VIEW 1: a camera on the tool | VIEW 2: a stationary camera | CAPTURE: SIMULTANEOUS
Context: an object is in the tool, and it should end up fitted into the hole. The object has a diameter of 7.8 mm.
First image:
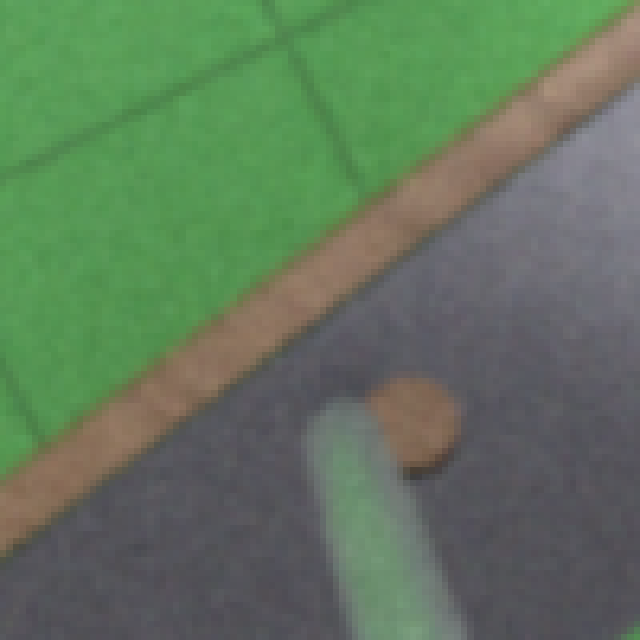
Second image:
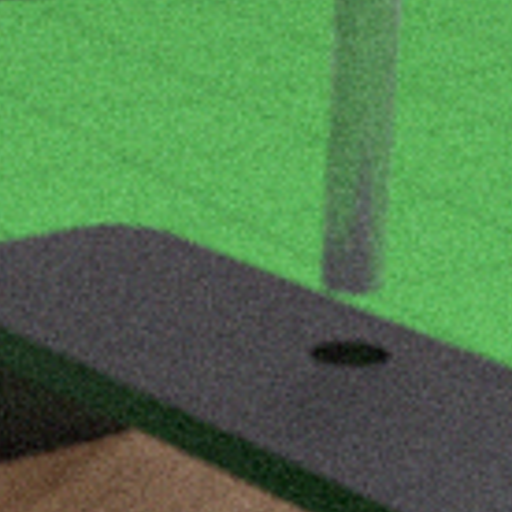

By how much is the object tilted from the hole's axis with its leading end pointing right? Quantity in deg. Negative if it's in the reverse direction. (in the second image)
0
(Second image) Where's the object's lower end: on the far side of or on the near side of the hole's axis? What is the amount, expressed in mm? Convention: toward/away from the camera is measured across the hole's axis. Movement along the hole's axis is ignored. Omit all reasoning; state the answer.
Far side, 6.2 mm
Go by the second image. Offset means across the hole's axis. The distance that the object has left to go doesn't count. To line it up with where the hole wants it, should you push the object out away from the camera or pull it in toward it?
Pull in
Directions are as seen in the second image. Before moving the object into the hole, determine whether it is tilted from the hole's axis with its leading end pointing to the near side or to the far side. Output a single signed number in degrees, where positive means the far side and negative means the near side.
5
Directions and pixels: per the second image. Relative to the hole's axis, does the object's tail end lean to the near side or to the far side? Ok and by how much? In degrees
Near side, 5°
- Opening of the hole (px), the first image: (410, 428)
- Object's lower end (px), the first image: (345, 442)
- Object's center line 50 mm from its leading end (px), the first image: (398, 607)
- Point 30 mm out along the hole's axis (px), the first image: (415, 513)
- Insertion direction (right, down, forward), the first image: [-0.01, 0.00, 1.00]
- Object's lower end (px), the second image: (352, 283)
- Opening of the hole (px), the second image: (349, 354)
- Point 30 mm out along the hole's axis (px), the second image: (361, 110)
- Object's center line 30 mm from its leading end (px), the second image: (365, 45)
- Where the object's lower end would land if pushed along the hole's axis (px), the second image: (349, 337)
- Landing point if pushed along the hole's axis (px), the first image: (345, 424)
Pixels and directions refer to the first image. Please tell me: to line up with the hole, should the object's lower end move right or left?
Right
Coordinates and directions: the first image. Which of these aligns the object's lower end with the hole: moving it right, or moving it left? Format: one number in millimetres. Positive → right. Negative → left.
6.2
